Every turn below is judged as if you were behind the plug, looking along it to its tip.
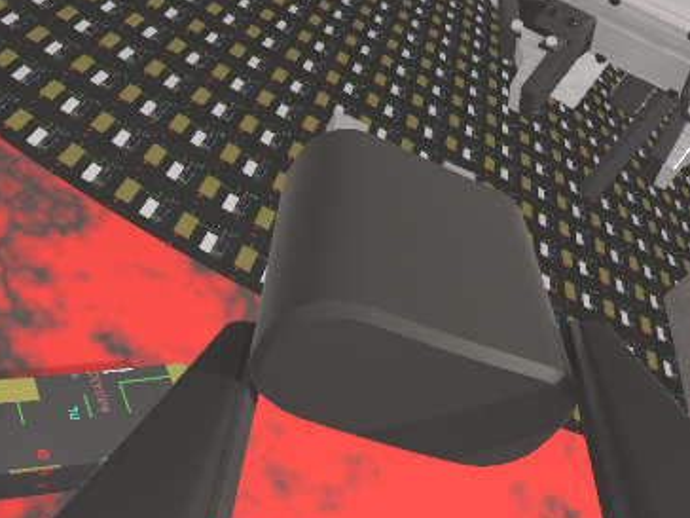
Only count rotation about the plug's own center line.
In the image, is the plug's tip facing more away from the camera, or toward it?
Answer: Away

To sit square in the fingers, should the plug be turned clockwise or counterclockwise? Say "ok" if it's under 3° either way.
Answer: Counterclockwise
